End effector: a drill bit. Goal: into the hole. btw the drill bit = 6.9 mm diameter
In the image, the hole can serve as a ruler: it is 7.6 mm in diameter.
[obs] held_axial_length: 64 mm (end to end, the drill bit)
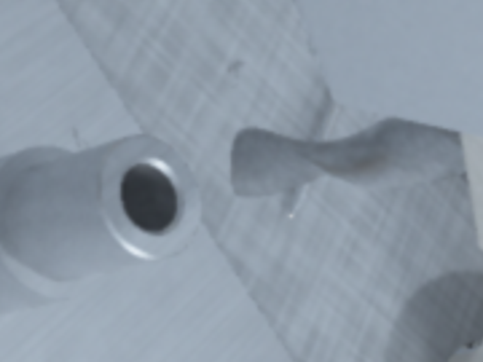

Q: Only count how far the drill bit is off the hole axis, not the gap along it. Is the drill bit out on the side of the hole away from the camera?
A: No
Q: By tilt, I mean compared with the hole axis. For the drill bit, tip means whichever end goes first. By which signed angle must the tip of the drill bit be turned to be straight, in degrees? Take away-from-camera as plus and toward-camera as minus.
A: +9°
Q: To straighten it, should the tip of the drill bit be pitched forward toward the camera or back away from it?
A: The tip should be pitched back away from the camera.
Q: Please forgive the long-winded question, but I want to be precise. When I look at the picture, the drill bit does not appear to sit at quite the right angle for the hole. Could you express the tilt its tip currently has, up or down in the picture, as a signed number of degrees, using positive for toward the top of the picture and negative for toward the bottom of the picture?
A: +9°
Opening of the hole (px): [152, 196]
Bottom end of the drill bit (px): [240, 163]
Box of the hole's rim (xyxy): [123, 162, 180, 231]
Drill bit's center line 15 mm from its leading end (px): [367, 154]
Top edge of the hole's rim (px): [141, 162]
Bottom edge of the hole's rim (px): [163, 230]
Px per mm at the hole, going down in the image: 9.3
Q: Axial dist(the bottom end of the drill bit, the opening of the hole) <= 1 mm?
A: No
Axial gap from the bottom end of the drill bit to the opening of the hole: 20.1 mm
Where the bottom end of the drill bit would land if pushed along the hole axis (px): [113, 198]
